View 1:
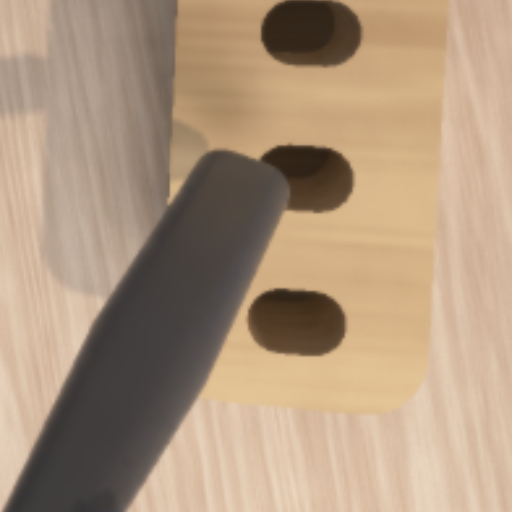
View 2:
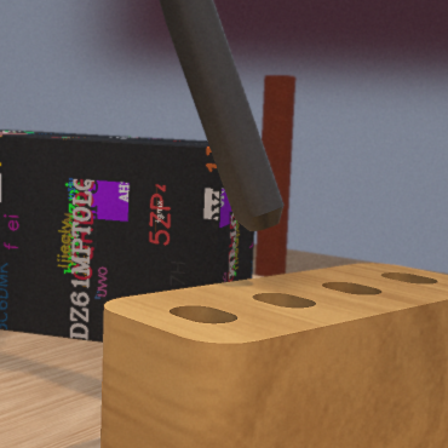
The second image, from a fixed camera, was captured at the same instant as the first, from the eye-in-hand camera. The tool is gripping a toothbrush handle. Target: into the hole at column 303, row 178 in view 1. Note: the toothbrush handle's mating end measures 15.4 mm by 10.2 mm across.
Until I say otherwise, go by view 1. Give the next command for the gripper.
Swing the toothbrush handle's back end 15° right and 15° toward the top of the picture, pivoting on its leading end. Roll it 13° counterclockwise, as seen from its back end. Move the toothbrush handle 11 mm right and 3 mm toward the bottom of the picture. Then push it straight in.
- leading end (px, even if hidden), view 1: [246, 174]
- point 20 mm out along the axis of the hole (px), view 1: [317, 200]
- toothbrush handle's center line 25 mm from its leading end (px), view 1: [208, 243]
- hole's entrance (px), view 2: [283, 300]
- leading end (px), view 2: [264, 226]
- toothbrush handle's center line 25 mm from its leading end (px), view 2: [231, 132]
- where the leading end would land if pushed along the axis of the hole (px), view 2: [261, 290]
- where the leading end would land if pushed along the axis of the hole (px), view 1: [241, 158]

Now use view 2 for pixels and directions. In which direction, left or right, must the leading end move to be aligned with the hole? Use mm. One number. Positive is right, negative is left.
6
